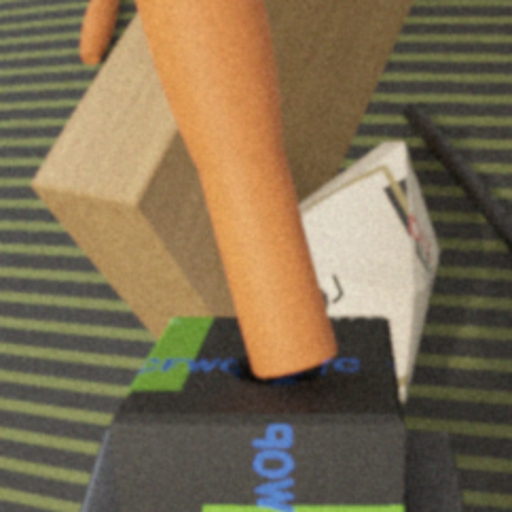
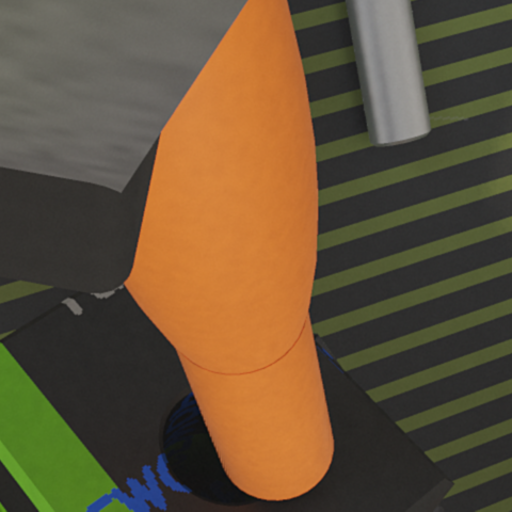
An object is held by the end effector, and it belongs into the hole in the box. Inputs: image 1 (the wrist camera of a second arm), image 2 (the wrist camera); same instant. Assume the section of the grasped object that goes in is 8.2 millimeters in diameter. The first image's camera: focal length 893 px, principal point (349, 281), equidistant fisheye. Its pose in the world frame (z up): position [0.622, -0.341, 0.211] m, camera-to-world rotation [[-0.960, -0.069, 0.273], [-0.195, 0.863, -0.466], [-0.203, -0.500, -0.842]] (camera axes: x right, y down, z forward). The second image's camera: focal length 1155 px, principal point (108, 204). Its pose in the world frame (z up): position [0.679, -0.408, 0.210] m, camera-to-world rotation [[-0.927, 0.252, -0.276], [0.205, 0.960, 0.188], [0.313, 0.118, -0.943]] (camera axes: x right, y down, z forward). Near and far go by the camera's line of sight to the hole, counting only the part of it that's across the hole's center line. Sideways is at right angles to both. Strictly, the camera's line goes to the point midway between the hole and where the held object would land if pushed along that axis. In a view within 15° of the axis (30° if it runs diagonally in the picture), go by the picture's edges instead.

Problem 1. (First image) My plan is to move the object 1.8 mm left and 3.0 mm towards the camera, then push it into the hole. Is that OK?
Not yet. That move goes the wrong way. Swing the object's tail end 14° right and 12° towards the camera, pivoting on its tip. Move the object 1.8 mm left and 3.0 mm away from the camera. Then push it straight in.
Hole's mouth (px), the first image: (278, 366)
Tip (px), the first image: (296, 363)
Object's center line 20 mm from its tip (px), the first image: (241, 159)
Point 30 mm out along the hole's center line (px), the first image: (270, 55)
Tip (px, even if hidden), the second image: (276, 447)
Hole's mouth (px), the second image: (226, 440)
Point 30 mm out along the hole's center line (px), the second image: (316, 195)
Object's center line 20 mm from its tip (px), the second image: (236, 310)
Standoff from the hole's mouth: 1.3 mm
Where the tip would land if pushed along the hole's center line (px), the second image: (272, 455)
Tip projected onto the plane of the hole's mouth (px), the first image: (296, 376)

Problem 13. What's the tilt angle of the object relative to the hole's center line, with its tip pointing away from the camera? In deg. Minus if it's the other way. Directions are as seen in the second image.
8
